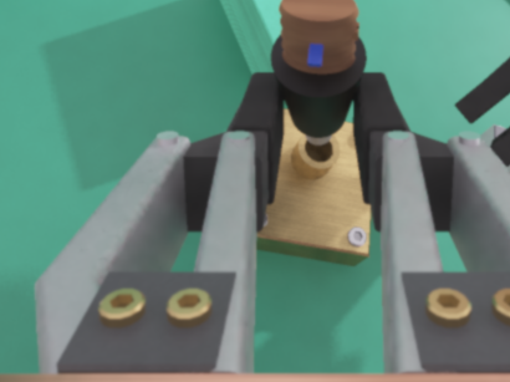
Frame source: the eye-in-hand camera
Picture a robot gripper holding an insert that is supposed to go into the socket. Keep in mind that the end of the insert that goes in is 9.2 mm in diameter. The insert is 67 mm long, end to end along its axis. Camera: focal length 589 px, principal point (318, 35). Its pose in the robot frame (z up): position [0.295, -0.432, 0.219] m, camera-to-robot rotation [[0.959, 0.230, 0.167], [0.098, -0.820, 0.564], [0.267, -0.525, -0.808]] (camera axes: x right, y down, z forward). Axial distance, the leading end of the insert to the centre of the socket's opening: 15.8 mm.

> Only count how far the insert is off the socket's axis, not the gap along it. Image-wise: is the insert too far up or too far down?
Too far down

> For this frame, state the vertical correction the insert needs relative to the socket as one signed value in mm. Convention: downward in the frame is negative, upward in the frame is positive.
+2.1 mm

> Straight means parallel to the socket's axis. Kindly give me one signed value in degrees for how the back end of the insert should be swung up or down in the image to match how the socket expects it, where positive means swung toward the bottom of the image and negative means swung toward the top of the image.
+4°

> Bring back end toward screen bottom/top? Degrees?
Toward screen bottom, 4°

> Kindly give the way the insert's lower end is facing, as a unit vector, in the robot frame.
[0.27, -0.04, -0.96]

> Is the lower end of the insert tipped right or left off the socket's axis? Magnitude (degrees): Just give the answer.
15° right

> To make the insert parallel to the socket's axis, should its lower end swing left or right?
Left

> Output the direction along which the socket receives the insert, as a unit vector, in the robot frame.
[0.00, 0.00, -1.00]

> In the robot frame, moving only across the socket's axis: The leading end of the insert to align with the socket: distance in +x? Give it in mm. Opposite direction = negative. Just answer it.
4.4

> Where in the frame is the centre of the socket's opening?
(319, 147)

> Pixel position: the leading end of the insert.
(318, 134)

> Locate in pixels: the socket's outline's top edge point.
(319, 134)

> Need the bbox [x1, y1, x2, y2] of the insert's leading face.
[307, 124, 330, 145]

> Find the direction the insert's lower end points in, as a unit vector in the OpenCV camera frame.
[0.00, 0.60, 0.80]

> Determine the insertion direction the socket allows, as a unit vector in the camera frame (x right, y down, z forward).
[-0.27, 0.52, 0.81]

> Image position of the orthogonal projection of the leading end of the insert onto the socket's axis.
(332, 130)

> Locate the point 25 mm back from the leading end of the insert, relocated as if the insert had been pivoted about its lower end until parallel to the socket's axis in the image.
(341, 101)

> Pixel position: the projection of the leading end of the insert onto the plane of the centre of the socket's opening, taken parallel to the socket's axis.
(306, 152)
